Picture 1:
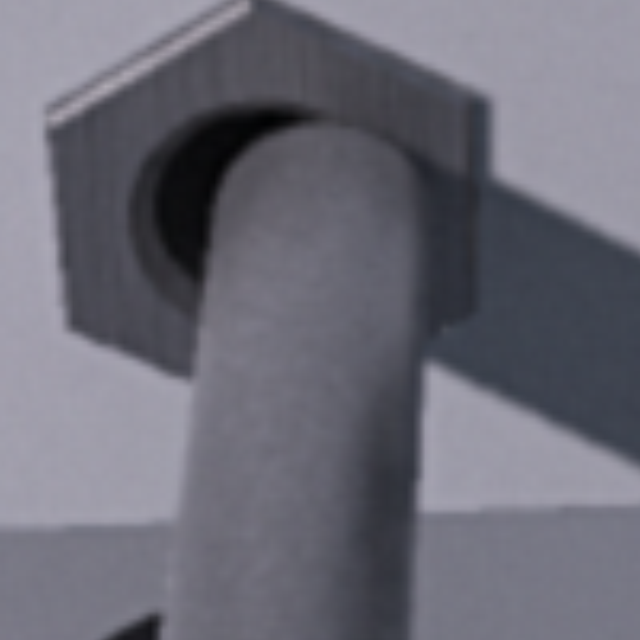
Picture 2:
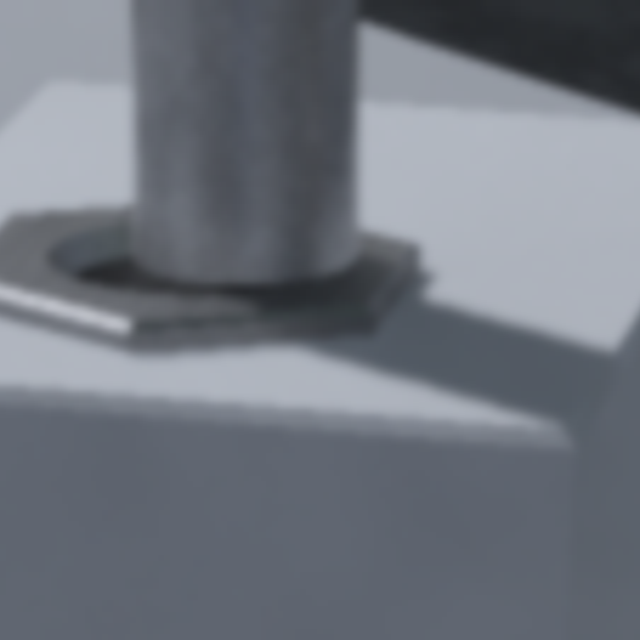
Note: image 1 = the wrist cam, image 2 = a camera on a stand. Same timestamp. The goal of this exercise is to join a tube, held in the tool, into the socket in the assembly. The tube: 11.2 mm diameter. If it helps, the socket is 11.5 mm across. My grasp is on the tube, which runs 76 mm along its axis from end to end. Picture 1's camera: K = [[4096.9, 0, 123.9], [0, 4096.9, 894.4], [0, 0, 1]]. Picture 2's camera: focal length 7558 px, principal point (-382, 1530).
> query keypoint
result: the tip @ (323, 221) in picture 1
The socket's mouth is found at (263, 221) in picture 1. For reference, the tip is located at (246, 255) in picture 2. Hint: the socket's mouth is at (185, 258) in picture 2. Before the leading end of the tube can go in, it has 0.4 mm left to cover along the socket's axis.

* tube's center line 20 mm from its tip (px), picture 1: (304, 435)
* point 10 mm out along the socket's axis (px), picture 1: (260, 324)
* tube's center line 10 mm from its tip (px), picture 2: (244, 57)
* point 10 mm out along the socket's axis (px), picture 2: (191, 61)
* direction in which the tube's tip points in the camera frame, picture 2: [0.04, 0.91, 0.41]
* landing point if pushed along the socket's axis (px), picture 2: (246, 262)
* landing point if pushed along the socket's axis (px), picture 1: (323, 217)

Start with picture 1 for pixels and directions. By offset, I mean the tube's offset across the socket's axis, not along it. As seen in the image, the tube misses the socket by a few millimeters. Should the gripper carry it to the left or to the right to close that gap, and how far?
To the left, 3.1 mm

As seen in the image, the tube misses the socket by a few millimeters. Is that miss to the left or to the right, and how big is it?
To the right, 3.1 mm

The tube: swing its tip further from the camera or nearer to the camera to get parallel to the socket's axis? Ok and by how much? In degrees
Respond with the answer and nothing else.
0 deg

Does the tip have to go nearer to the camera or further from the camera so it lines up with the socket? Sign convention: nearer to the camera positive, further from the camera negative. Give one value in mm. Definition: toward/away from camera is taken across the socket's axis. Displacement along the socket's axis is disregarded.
-0.2
